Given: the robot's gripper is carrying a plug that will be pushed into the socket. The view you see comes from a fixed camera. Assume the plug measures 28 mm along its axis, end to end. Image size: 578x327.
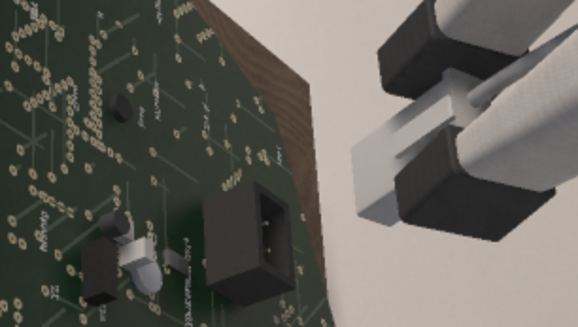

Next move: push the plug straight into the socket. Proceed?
Not yet. Swing the plug's tail end 10° toward the bottom of the picture and 17° further from the camera, pivoting on its tip. Move the plug 1.9 mm toward the bottom of the picture and 7.4 mm further from the camera. Then push it straight in.

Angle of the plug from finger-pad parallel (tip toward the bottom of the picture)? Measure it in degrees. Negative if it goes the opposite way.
-2

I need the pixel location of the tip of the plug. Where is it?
[370, 187]

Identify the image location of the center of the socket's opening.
[274, 234]

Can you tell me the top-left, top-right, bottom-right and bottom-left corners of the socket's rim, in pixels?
[259, 191], [284, 209], [290, 277], [264, 261]

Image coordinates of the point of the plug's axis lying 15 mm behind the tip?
[423, 150]

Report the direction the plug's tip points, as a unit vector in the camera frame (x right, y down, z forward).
[-0.60, 0.39, 0.70]

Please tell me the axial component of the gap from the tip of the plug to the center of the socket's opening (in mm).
25.8

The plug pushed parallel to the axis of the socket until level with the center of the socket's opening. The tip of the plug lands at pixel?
[254, 231]
